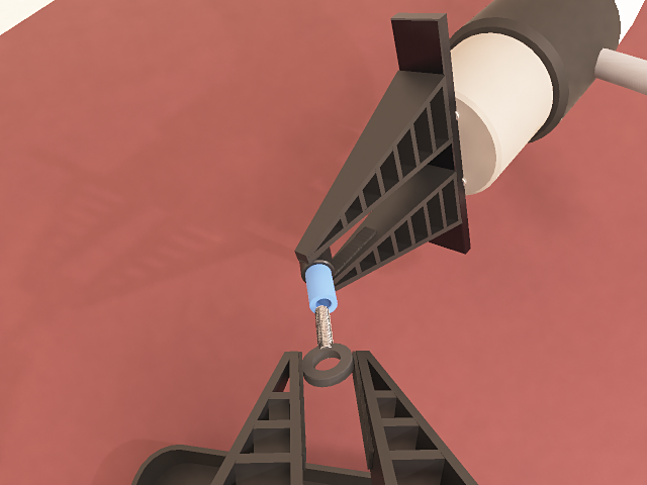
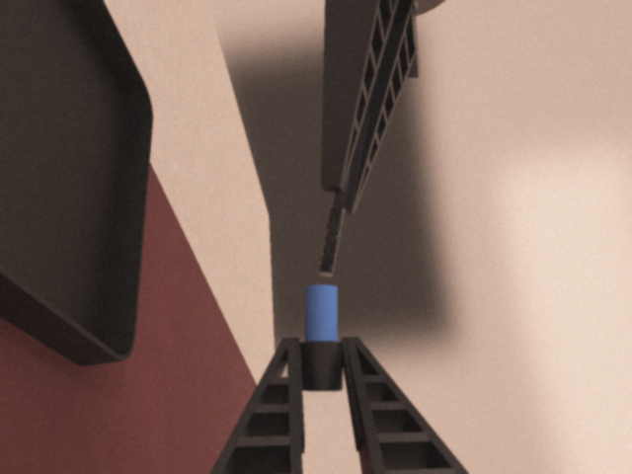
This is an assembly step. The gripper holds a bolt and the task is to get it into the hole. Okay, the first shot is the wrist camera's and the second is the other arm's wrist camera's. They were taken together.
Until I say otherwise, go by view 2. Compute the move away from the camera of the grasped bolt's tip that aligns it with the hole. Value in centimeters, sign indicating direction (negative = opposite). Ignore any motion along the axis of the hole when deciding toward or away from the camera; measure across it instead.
-0.08
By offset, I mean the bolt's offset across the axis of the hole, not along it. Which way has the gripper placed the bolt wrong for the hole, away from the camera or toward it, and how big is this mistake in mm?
Away from the camera, 0.8 mm.
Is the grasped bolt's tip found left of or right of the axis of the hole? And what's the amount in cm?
Right, 0.12 cm
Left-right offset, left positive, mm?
-1.2 mm
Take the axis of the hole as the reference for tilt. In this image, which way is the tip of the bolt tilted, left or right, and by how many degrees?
Left, 11 degrees
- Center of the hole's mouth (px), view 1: (323, 304)
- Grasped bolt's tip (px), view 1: (322, 311)
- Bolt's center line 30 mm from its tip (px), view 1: (328, 371)
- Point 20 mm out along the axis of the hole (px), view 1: (331, 349)
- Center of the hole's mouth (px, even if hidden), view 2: (321, 287)
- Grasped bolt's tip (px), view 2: (325, 274)
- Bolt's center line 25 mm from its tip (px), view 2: (339, 199)
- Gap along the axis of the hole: 0.40 cm
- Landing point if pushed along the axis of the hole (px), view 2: (325, 287)
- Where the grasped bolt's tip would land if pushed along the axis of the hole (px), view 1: (320, 303)
